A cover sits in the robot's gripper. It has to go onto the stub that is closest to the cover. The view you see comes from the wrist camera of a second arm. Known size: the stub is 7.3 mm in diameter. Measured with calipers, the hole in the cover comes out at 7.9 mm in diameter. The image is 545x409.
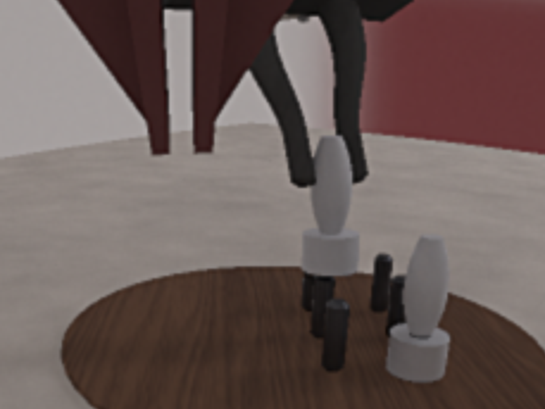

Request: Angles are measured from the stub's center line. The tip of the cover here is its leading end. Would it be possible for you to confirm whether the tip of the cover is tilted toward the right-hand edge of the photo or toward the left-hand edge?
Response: It is tilted toward the right-hand edge.

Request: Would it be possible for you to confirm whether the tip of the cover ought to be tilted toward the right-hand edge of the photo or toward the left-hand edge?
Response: It ought to be tilted toward the left-hand edge.

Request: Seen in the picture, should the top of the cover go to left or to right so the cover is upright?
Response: right

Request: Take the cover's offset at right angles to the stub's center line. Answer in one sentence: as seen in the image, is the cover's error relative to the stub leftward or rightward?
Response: Its error is rightward.
